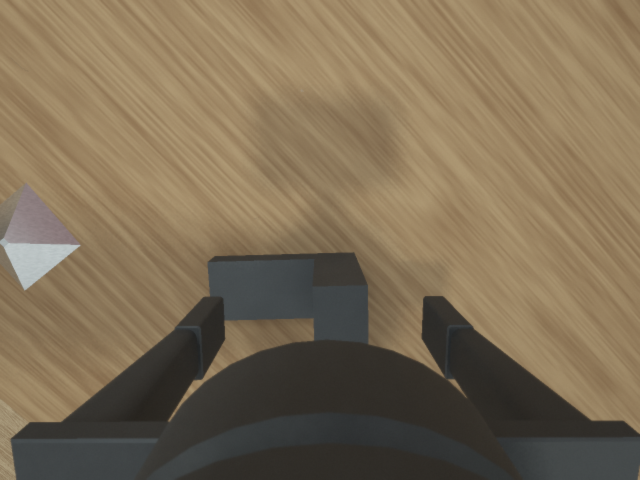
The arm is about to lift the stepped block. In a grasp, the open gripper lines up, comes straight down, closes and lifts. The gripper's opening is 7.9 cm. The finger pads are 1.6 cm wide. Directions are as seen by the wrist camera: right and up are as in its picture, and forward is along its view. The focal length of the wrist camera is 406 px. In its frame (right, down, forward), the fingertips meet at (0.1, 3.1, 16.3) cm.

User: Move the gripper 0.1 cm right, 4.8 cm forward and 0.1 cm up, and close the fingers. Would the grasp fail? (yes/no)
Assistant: no

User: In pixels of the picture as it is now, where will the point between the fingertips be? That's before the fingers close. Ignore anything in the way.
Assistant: (324, 297)

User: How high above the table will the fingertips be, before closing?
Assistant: 3.2 cm

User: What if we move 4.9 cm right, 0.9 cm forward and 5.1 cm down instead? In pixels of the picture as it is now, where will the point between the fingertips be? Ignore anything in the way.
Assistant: (439, 435)

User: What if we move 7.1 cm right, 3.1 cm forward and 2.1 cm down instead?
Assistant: (471, 349)

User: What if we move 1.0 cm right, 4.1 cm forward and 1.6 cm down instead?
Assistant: (341, 334)

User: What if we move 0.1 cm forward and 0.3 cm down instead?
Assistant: (323, 325)
